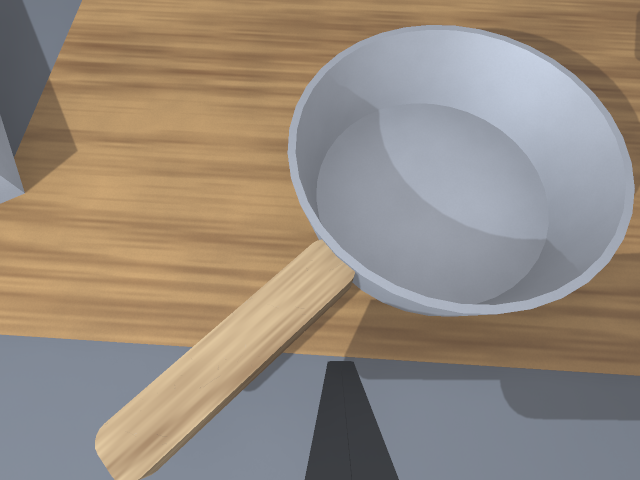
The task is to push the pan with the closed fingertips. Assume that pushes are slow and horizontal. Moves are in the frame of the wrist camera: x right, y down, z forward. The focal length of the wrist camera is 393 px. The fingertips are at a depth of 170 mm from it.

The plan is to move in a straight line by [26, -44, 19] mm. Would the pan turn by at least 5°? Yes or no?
No

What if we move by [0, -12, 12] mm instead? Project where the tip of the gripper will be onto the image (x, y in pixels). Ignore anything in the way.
[339, 331]

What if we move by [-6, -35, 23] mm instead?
[325, 278]
